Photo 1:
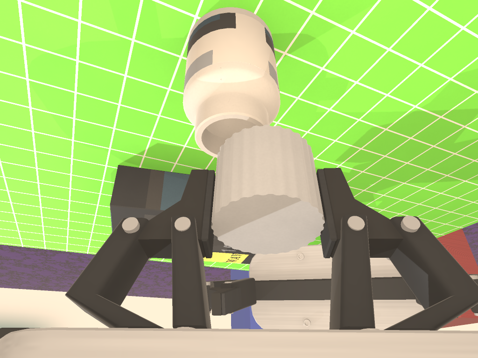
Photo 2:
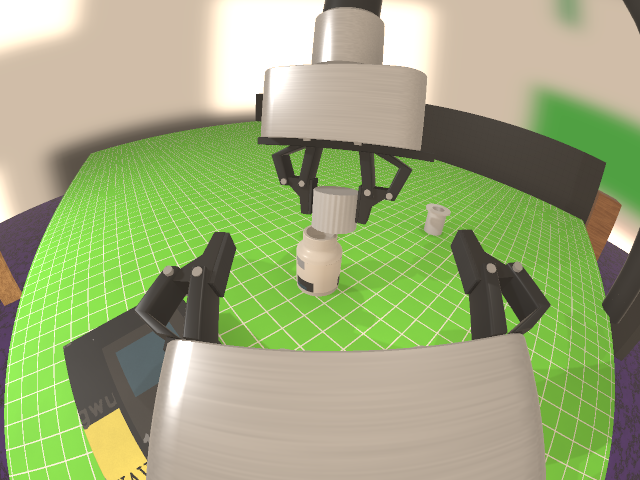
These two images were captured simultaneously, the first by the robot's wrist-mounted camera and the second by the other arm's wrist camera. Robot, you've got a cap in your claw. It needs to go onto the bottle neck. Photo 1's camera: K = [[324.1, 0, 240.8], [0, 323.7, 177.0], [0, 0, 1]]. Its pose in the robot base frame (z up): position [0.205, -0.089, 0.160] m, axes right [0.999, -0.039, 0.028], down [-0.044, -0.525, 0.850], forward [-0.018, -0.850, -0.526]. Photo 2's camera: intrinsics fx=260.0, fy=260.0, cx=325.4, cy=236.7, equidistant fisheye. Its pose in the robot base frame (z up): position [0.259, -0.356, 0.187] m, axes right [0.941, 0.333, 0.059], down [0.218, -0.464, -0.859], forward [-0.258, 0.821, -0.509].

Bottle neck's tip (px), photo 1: (232, 139)
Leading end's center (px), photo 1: (264, 161)
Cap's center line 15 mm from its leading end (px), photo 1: (265, 194)
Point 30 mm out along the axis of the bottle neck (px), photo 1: (233, 212)
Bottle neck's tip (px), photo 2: (320, 231)
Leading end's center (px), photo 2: (333, 226)
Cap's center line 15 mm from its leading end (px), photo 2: (335, 207)
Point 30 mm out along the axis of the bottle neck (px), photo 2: (322, 197)
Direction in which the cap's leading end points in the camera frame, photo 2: [-0.07, 0.93, 0.37]
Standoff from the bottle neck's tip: 9.0 mm
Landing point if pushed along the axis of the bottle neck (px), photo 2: (333, 236)
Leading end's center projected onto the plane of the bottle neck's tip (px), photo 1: (263, 141)
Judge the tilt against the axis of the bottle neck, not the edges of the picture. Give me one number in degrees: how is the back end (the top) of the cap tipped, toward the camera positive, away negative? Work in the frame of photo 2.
-9°
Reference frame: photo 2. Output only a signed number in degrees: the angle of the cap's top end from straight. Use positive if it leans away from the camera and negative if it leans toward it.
9
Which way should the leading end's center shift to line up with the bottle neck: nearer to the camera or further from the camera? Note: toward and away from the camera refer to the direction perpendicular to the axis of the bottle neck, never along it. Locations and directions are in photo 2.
Further
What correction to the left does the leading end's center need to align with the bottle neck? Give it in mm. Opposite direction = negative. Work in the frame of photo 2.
10.2
